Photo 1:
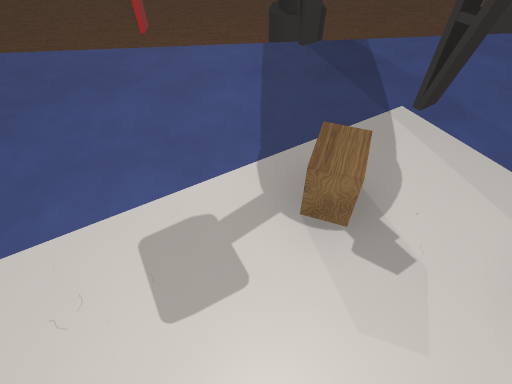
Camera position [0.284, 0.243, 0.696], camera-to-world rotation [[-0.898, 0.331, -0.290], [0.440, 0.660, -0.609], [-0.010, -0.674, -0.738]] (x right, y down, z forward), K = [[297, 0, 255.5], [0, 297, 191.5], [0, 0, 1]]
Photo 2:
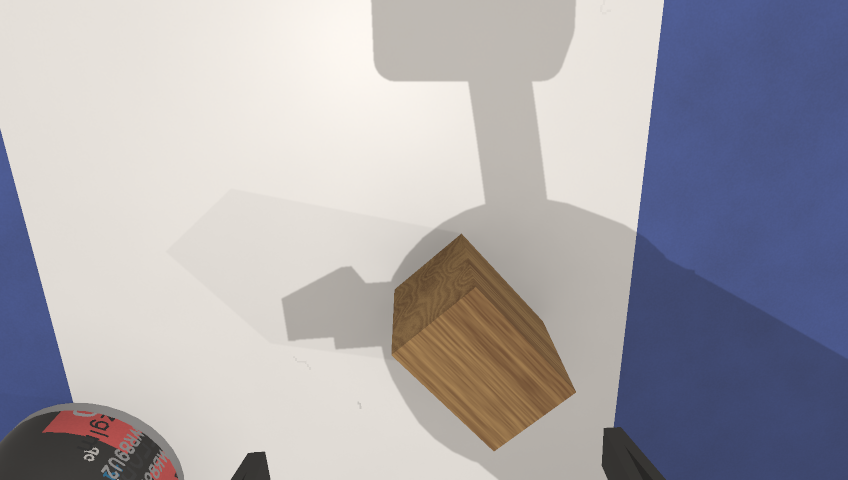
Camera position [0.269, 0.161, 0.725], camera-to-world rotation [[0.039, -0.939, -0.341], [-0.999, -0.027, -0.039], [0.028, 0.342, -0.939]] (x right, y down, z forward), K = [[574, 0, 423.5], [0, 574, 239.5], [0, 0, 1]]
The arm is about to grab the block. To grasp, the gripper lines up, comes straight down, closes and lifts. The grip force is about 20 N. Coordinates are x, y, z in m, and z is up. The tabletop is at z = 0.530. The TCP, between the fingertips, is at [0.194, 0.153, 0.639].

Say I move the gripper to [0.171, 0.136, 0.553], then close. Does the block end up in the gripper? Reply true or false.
true
